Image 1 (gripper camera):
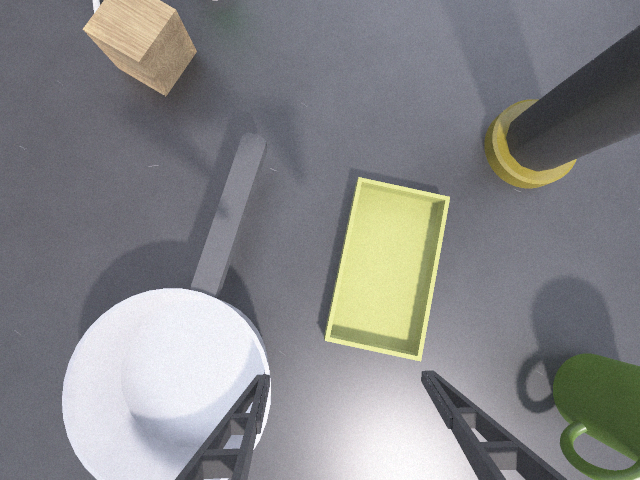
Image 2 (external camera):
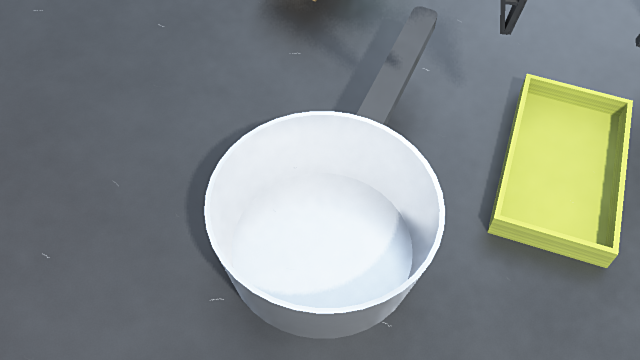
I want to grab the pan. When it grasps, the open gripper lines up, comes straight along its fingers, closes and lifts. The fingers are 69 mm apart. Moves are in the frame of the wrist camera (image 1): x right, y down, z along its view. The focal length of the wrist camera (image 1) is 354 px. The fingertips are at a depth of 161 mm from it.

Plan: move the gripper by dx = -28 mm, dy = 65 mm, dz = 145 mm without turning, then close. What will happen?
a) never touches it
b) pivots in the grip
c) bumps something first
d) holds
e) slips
b

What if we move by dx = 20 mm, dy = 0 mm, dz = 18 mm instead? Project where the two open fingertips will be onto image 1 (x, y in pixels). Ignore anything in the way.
(315, 365) and (450, 362)

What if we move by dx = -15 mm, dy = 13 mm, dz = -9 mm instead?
(232, 418) and (393, 413)

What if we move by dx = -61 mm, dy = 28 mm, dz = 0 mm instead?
(135, 441) and (287, 437)

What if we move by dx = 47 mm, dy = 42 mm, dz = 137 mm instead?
(348, 365) and (430, 363)

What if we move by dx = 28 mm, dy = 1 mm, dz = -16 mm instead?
(332, 396) and (499, 392)

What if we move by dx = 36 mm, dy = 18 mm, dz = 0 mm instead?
(348, 419) and (498, 415)

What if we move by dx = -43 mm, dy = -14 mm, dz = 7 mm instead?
(181, 344) and (326, 341)

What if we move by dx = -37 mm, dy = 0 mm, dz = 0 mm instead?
(188, 379) and (339, 376)
